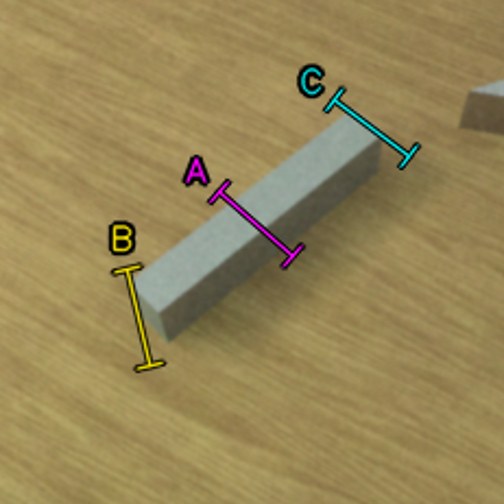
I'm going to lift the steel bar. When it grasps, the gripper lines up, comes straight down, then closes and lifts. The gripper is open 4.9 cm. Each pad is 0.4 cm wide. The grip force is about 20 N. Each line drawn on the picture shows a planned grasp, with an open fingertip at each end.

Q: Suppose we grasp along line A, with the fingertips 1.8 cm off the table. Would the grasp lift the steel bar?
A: Yes.
